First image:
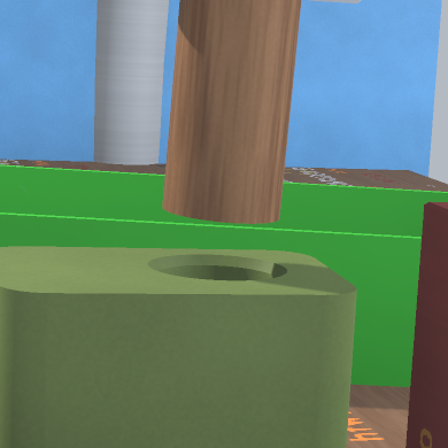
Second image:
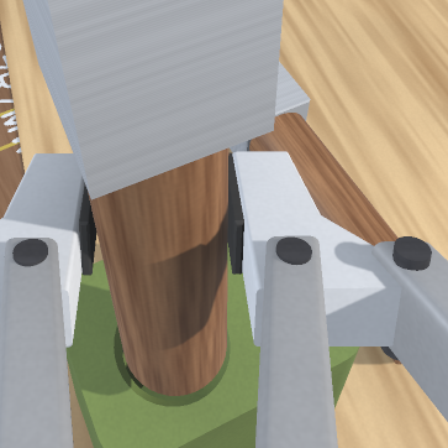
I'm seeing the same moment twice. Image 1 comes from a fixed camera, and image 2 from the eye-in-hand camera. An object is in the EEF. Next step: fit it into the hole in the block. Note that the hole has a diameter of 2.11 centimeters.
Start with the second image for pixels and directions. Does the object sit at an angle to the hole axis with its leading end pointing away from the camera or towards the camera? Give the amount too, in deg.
0°

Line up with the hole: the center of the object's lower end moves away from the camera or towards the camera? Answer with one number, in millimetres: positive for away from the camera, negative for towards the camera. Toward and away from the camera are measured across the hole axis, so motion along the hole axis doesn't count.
3

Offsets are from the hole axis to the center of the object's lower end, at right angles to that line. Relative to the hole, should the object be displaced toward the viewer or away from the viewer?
Away from the viewer

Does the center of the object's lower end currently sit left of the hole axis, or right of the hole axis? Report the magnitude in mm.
right, 1 mm

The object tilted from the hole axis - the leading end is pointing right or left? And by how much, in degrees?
right, 2°

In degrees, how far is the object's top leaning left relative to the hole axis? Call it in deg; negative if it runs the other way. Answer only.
2
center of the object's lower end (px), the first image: (221, 212)
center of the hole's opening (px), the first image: (217, 267)
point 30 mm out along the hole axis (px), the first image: (226, 95)
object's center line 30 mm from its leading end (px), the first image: (237, 40)
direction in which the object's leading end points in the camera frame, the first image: [-0.11, 0.97, 0.21]
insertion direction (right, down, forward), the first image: [-0.07, 0.98, 0.21]
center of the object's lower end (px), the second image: (174, 339)
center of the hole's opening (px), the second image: (171, 343)
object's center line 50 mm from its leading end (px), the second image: (159, 195)
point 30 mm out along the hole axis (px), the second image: (171, 271)
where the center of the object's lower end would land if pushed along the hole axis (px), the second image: (174, 358)
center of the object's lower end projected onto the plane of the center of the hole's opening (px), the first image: (218, 263)
